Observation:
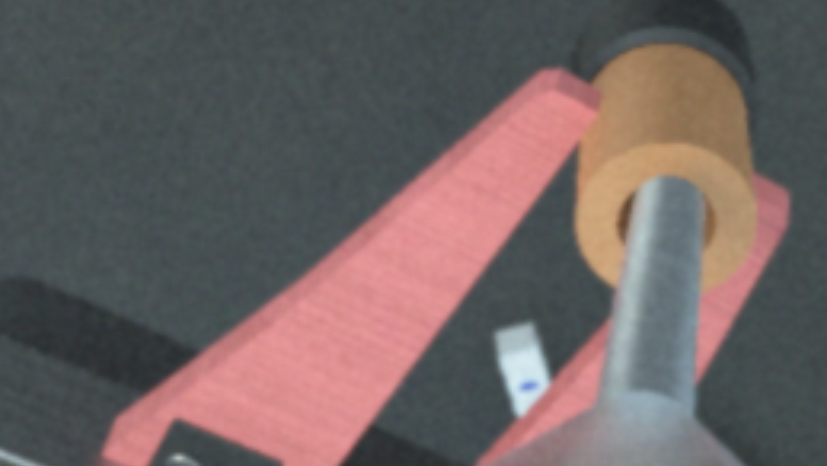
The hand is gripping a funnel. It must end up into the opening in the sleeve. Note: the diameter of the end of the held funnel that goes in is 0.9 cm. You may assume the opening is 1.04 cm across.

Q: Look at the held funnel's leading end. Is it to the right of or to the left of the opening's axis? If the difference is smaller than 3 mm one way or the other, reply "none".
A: none
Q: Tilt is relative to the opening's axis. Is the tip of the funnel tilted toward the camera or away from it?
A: toward
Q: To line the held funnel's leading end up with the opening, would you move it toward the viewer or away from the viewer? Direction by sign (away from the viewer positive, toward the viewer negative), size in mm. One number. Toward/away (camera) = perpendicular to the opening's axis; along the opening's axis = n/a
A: 4.6
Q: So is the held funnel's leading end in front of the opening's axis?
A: Yes
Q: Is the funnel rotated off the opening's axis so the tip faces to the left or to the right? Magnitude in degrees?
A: Right, 6°
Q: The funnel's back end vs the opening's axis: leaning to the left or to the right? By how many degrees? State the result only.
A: Left, 6°
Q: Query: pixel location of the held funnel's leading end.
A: (669, 204)
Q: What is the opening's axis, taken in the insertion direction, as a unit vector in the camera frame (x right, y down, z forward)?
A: [0.00, -0.66, 0.76]
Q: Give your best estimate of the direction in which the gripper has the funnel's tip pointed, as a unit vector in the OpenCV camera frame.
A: [0.10, -0.76, 0.65]
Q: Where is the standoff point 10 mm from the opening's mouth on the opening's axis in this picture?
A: (668, 277)
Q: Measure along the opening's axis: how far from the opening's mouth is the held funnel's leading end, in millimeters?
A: 3.8 mm
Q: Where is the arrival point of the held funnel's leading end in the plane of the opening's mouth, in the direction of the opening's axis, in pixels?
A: (669, 185)
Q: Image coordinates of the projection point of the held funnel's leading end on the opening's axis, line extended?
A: (667, 243)
